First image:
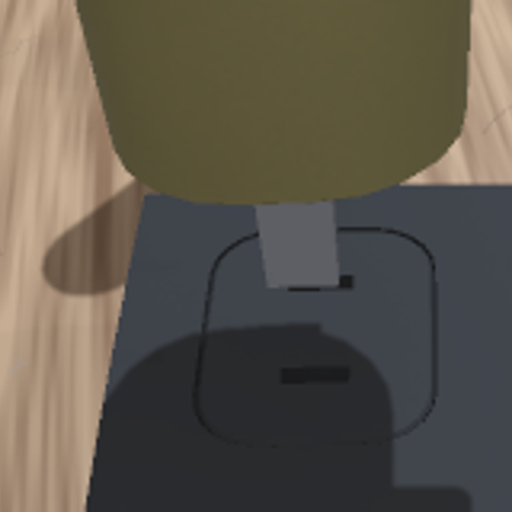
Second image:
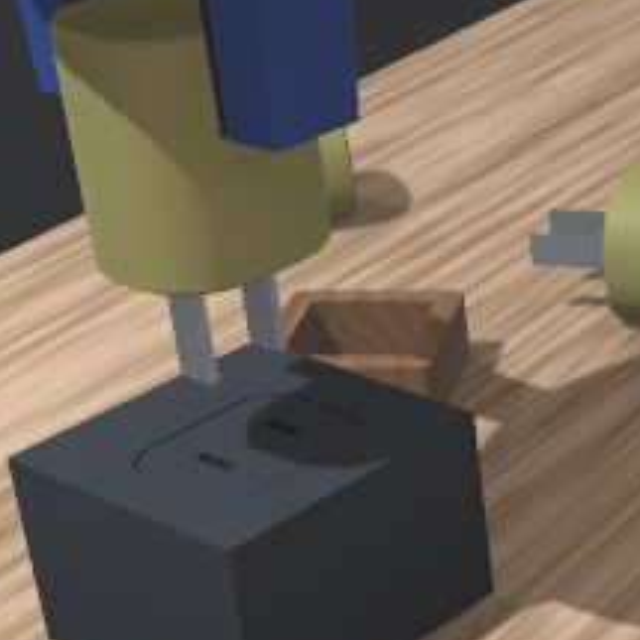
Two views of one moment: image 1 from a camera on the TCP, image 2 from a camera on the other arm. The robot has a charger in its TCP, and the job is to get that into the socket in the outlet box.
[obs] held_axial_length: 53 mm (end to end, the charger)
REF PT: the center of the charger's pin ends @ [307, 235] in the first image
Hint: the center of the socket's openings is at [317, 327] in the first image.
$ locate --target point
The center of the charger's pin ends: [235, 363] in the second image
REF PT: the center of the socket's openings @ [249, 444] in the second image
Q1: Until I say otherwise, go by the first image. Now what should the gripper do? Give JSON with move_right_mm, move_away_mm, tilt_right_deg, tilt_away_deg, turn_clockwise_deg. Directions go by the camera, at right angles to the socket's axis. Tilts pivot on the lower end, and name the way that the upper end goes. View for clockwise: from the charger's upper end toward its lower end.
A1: {"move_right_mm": 0.0, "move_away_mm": -0.1, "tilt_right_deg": 0, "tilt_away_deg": 0, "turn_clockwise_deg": 0}
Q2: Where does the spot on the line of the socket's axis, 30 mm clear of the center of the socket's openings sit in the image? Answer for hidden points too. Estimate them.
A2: [292, 94]
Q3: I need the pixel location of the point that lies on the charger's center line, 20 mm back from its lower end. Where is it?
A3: [289, 63]
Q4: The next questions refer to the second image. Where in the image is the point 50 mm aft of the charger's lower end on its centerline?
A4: [178, 25]
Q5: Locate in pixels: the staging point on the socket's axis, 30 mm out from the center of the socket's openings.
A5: [217, 256]
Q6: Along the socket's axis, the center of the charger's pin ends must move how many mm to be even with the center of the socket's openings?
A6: 13.2 mm
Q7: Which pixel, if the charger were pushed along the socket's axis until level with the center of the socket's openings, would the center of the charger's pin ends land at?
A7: [248, 444]
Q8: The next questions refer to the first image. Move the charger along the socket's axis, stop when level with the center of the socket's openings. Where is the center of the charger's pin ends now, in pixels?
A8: [318, 326]
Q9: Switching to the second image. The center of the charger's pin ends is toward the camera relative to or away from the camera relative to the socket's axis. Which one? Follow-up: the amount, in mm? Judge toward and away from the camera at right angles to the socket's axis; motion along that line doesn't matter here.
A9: 0.0 mm
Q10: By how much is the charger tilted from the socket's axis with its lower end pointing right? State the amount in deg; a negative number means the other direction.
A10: 0
